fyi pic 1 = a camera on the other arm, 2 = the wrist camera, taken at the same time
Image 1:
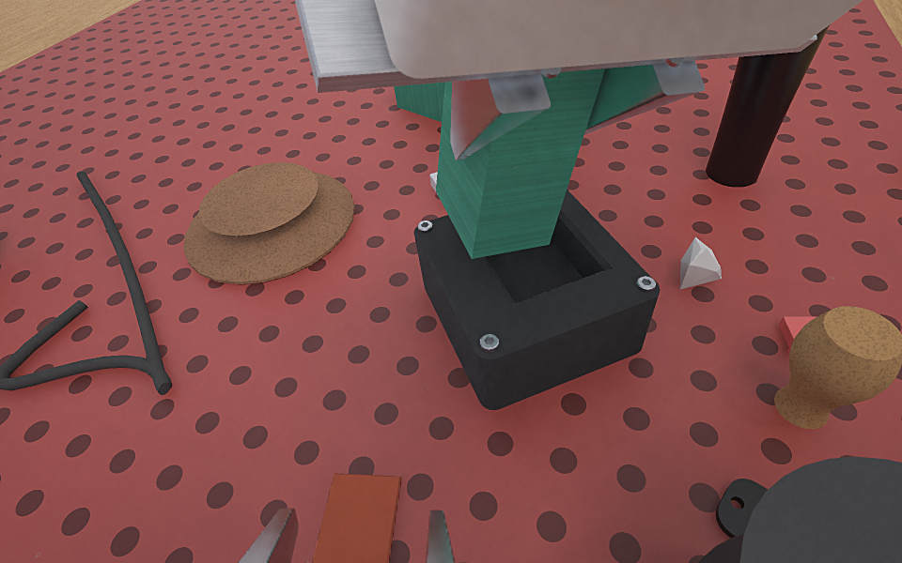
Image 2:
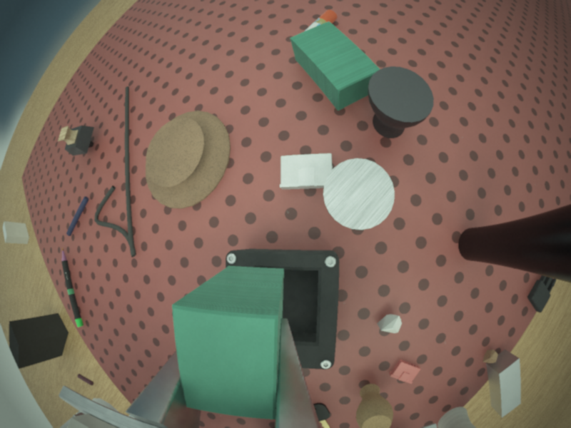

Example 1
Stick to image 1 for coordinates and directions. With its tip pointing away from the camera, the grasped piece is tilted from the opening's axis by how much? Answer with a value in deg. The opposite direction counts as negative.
-0.9
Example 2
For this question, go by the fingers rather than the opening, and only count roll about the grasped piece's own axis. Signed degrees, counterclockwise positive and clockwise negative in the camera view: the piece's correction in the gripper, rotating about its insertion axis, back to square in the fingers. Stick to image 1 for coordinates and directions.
1.6°
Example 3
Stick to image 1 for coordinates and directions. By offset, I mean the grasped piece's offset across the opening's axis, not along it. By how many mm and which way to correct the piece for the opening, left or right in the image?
17 mm right
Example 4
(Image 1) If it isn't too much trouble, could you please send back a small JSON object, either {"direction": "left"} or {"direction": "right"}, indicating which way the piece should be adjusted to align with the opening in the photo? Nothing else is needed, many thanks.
{"direction": "right"}
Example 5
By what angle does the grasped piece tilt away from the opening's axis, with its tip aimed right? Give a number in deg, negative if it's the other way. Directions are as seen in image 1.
-10.6
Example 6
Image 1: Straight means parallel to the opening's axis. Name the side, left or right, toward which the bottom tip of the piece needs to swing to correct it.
right
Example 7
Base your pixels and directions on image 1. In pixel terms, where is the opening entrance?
[531, 244]
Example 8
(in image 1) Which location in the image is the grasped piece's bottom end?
[489, 218]
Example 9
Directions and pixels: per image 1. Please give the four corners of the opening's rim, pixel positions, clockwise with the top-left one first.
[466, 224], [545, 198], [605, 266], [514, 299]
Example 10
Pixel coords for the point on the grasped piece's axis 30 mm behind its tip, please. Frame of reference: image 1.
[502, 152]
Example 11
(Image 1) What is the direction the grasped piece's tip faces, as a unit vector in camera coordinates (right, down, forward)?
[-0.09, 0.68, 0.72]
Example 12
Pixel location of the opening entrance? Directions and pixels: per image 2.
[286, 307]
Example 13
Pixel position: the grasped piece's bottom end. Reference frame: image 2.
[255, 301]
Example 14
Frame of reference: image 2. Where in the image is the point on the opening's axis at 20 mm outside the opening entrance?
[279, 316]
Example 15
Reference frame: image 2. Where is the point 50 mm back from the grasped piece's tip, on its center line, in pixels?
[238, 339]
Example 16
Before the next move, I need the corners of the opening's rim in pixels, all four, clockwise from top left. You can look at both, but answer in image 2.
[256, 268], [318, 270], [315, 343], [256, 338]
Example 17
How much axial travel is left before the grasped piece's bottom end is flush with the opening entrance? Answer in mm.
15 mm
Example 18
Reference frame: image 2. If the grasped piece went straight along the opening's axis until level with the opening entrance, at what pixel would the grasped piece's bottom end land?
[262, 295]
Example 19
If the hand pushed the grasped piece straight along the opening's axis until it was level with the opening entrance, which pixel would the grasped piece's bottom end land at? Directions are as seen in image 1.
[491, 246]
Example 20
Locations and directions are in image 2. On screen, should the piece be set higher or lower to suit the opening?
lower
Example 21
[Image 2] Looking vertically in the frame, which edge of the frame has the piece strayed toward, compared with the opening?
The top edge
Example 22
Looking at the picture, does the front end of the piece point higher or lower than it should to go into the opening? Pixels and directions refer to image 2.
higher
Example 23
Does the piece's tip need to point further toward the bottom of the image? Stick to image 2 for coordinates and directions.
Yes
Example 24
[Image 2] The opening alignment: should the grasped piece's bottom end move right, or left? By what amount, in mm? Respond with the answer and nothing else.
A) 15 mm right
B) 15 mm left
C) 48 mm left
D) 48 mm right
A
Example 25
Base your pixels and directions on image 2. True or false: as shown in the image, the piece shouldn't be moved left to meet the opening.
True
